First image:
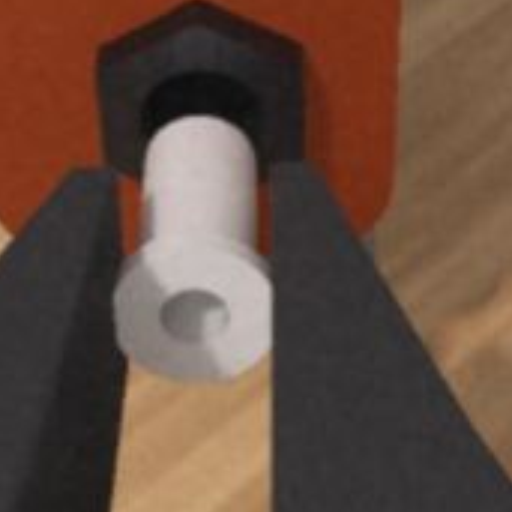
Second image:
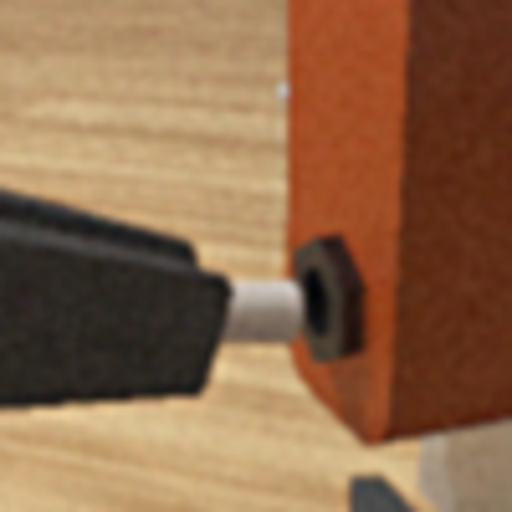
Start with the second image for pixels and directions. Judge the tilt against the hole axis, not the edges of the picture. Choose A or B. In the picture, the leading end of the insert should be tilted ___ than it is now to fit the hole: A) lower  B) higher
B
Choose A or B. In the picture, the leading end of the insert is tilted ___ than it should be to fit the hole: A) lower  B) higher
A
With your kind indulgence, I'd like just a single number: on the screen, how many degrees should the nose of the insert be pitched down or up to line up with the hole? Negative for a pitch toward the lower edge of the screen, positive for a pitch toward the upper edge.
+7.7°
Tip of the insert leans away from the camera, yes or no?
Yes
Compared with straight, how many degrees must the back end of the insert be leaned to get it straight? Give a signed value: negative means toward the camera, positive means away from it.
+4.3°
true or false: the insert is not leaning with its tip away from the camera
false
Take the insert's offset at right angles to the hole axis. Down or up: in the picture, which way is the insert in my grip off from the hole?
down
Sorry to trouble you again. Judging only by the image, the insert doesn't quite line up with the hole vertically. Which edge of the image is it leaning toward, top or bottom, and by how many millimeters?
Bottom, 1 mm
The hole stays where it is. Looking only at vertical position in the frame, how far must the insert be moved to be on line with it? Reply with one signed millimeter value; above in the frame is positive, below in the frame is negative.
+1 mm
